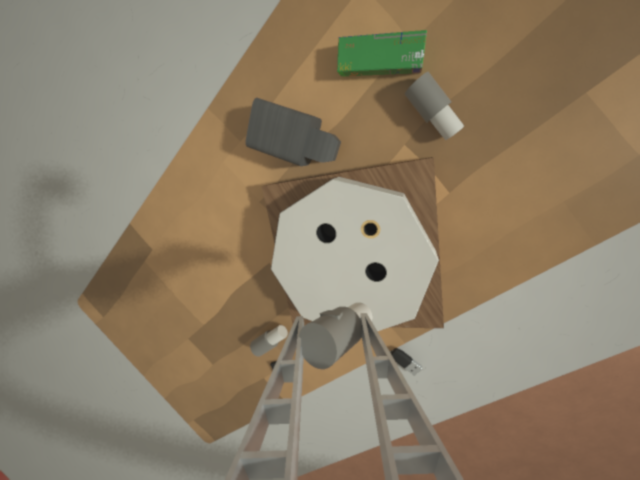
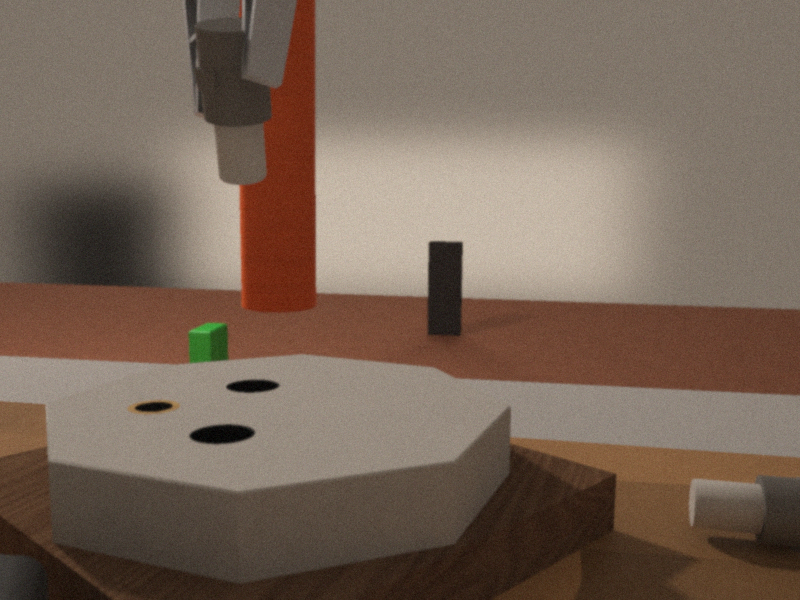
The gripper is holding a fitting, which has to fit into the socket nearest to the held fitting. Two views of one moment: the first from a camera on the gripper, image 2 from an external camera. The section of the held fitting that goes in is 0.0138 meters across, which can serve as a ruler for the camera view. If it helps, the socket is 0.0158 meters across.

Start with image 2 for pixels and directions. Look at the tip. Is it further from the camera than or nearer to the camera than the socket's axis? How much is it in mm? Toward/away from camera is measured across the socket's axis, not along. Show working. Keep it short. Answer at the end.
Image 2: tip at [242, 176], socket at [253, 385]
Image 1: tip at [360, 314], socket at [375, 272]
Let g be the gap along the axis, d the offset away from image 2's camera, and s the offset to the right in image 2
s ≈ -1.8 mm
In image 2 it looks 61.2 mm out along the axis: 0.97 g + 0.25 d = 61.2
In image 1 it looks -2.5 mm across the axis (right is positive): 0.96 d - 0.29 s = -2.5
Solving: g = 63.9 mm, d = -3.1 mm
Answer: nearer, 3.1 mm

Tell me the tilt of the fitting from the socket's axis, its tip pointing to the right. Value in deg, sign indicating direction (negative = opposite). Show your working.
Tip at [242, 176]
30 mm back along its center line: [234, 74]
If it were straight, that would be at [240, 71]
The difference has a component of 6.1 px to the left
At about 3.61 px/mm, that's 6.1 / 3.61 = 1.7 mm
Its back end leans asin(1.7 / 30) = 3° that way, so its tip points to the right
Answer: 3

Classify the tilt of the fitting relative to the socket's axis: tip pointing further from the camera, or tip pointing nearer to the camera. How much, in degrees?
further, 20 degrees

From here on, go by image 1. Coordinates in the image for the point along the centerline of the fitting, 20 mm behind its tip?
[343, 326]

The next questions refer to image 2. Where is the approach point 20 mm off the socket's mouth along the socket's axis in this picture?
[251, 322]

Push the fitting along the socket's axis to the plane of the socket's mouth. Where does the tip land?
[247, 388]

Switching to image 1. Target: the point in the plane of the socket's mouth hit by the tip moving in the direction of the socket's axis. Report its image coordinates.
[373, 268]
